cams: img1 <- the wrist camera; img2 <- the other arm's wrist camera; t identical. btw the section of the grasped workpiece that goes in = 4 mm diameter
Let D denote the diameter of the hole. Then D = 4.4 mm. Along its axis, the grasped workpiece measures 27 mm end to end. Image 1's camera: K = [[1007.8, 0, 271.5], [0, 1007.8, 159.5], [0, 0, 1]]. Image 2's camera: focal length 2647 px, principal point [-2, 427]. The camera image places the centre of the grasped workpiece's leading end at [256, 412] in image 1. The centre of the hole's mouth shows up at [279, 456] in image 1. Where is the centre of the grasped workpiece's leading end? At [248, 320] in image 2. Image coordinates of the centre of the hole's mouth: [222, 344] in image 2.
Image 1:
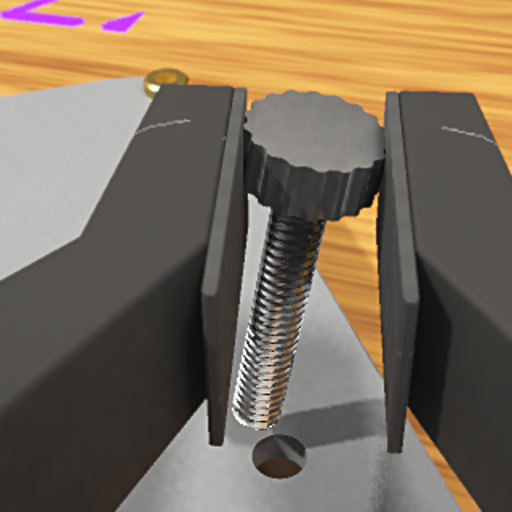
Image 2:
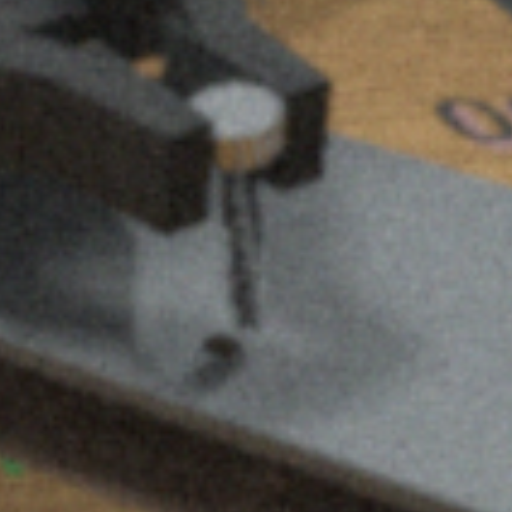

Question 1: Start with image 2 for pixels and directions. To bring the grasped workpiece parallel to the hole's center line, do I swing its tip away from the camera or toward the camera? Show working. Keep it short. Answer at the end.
If it were straight, the grasped workpiece would be seen about 56° from end-on
It's seen about 51° from end-on
Its back end leans 56 - 51 = 5° toward the camera, so its tip points away from the camera
Final answer: toward
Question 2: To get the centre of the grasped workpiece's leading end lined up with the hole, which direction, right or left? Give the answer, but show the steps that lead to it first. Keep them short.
Tip at [248, 320], hole at [222, 344]
Gap along the axis ≈ 3.2 mm
Pushed straight in, it lands at [246, 346]
Its miss has a component of 23.6 px right
Scale that way ≈ 9.47 px/mm
Offset = 23.6 / 9.47 = 2.5 mm
Final answer: left
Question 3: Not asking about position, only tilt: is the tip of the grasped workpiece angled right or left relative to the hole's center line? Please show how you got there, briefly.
Tip at [248, 320]
20 mm back along its center line: [237, 166]
If it were straight, that would be at [261, 155]
The difference has a component of 22.8 px left
At about 9.98 px/mm, that's 22.8 / 9.98 = 2.3 mm
Its back end leans asin(2.3 / 20) = 7° that way, so its tip points right
Final answer: right
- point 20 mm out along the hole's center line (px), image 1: [281, 260]
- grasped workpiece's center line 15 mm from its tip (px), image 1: [287, 268]
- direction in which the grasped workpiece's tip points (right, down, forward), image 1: [-0.15, 0.82, 0.56]
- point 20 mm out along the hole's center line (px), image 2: [234, 182]
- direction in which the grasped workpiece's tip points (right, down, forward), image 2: [0.12, 0.75, 0.65]
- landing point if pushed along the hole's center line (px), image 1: [256, 439]
